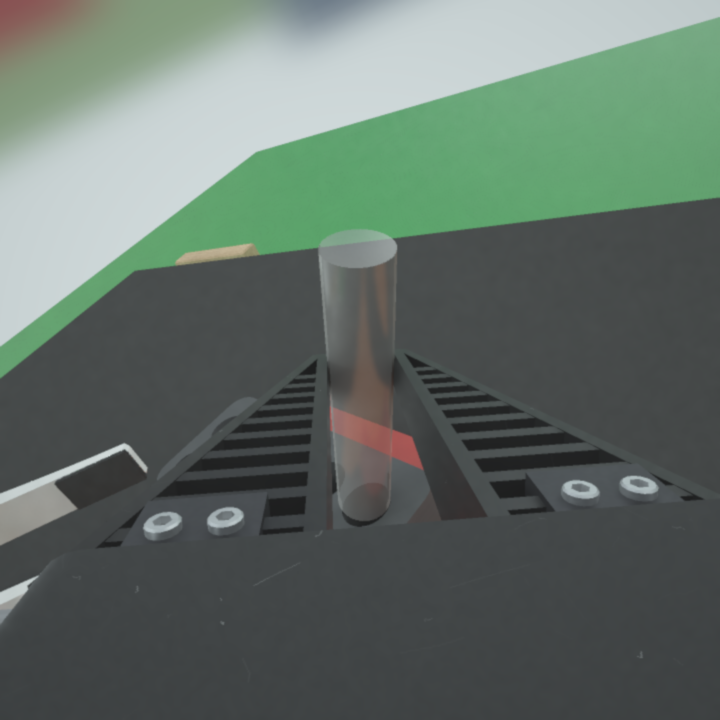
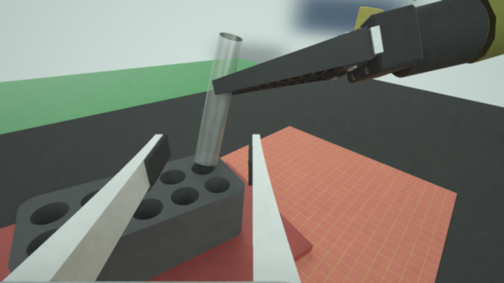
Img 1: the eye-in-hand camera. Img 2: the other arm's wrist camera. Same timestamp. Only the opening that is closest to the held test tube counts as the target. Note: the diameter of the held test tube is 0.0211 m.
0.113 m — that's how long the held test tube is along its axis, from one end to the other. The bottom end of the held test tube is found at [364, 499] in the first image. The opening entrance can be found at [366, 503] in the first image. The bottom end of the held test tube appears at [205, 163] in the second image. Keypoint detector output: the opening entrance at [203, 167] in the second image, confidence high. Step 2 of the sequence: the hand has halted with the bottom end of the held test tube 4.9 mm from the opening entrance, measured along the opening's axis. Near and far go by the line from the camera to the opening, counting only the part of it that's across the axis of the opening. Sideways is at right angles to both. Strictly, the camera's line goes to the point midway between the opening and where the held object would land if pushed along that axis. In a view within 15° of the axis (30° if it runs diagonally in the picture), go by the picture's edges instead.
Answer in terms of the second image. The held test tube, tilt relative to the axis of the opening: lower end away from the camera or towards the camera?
towards

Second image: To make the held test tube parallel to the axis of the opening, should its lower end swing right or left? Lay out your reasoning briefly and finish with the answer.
Lower end at [205, 163]
50 mm back along its center line: [216, 109]
If it were straight, that would be at [204, 112]
The difference has a component of 12.5 px right
At about 1.18 px/mm, that's 12.5 / 1.18 = 10.6 mm
Its back end leans asin(10.6 / 50) = 12° that way, so its lower end points left
Answer: right
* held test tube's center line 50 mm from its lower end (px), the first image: [362, 413]
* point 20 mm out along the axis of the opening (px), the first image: [347, 473]
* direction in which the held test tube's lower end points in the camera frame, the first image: [0.02, 0.76, 0.65]
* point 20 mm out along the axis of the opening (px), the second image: [202, 149]
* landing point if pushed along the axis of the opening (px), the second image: [205, 167]
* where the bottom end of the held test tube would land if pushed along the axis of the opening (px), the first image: [368, 506]

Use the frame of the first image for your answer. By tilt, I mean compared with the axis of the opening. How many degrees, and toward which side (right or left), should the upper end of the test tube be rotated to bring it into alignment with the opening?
17° to the left

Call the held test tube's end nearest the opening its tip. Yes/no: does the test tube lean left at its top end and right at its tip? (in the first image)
no
